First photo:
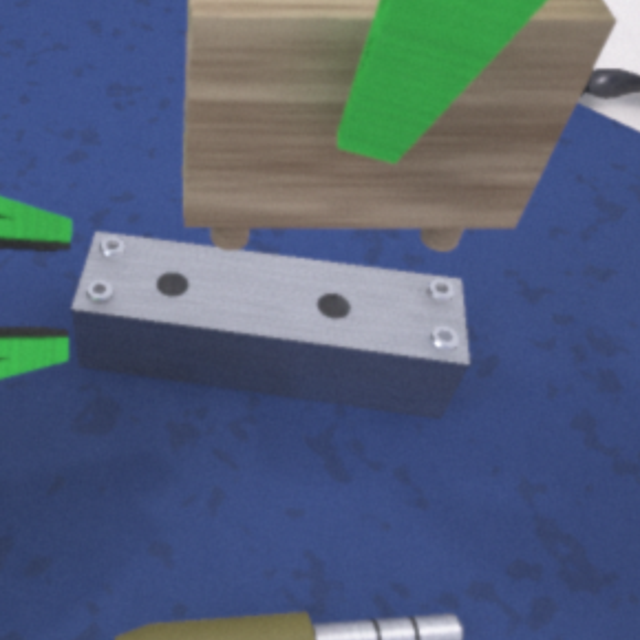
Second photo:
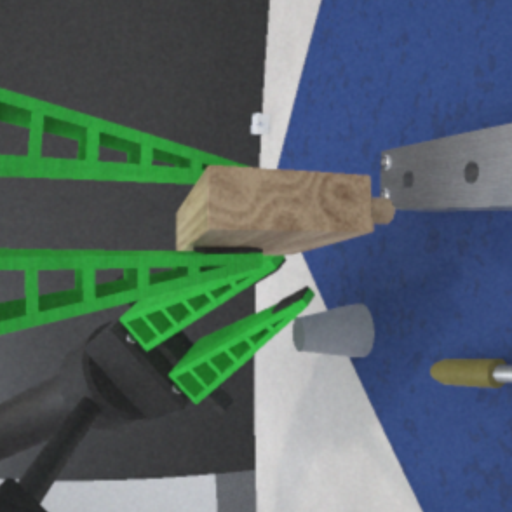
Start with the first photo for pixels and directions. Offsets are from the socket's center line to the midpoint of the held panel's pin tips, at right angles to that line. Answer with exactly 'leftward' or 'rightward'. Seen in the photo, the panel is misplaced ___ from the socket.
rightward
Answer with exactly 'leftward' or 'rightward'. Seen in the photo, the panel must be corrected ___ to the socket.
leftward
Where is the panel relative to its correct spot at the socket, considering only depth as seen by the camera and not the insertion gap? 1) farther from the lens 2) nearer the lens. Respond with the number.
2
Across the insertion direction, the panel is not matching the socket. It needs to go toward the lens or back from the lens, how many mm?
Back from the lens, 17 mm.
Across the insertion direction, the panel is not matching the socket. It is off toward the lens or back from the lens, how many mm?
Toward the lens, 17 mm.
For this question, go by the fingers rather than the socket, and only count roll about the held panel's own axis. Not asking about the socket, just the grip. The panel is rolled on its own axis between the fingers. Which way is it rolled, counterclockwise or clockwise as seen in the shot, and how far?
Counterclockwise, 10°
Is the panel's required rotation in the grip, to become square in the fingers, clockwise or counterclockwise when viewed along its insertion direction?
Clockwise
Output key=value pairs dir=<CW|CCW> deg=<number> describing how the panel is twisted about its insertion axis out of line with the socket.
dir=CCW deg=10
